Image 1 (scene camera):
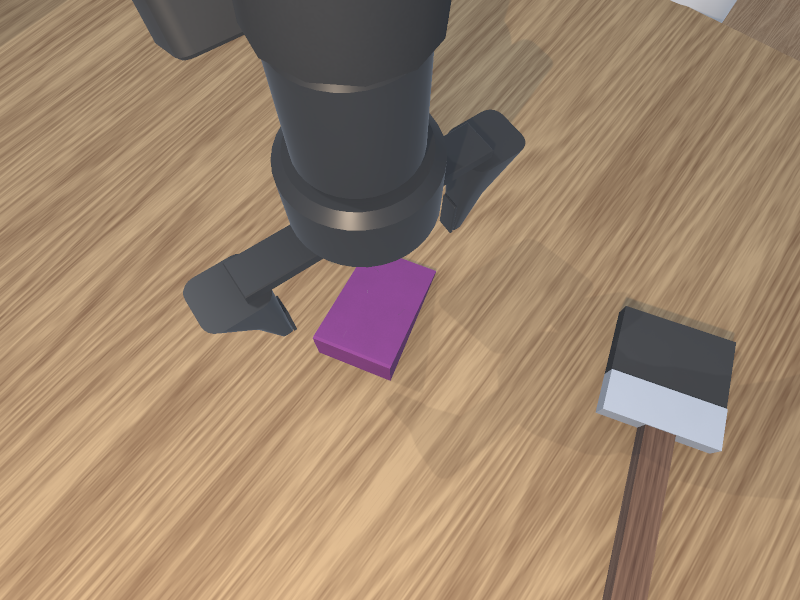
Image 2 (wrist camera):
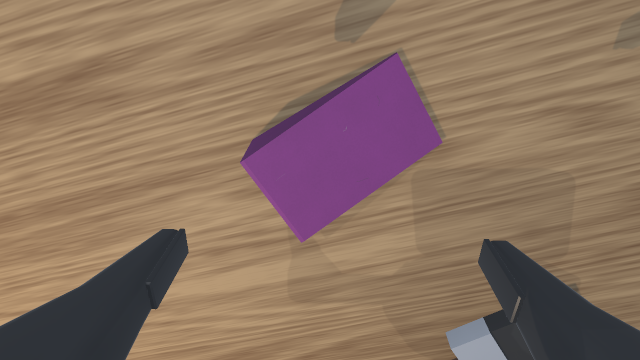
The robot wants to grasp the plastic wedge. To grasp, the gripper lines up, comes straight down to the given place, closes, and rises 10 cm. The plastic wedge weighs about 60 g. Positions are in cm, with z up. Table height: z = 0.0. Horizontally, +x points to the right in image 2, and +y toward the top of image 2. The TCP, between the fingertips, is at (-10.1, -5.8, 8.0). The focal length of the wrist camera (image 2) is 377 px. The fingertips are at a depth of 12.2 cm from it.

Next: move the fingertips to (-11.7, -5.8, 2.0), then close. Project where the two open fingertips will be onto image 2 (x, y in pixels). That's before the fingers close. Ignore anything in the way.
(199, 164) and (401, 171)

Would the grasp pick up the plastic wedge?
No.

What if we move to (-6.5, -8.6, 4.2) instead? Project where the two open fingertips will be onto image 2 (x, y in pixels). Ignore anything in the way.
(306, 242) and (521, 250)

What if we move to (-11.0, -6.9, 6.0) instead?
(187, 231) and (433, 240)

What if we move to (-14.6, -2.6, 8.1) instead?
(15, 147) and (343, 157)

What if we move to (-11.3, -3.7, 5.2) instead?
(174, 146) and (431, 154)

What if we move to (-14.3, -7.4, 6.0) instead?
(107, 241) and (346, 250)

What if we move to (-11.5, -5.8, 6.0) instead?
(168, 207) and (422, 216)

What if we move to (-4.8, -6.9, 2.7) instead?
(344, 193) and (552, 199)
